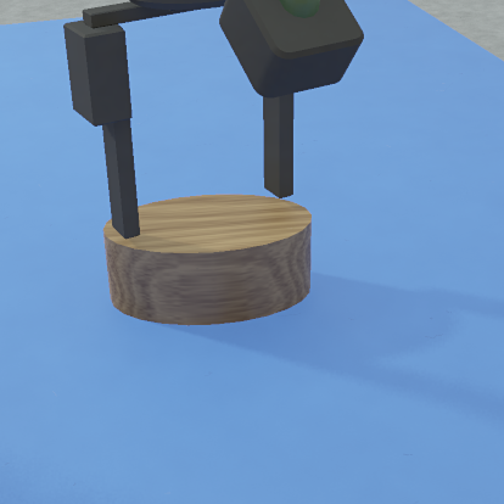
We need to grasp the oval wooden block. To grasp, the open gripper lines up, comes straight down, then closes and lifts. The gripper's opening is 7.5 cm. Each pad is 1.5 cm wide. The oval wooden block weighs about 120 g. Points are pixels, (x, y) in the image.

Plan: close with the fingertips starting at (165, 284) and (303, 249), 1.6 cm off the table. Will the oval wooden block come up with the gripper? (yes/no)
no
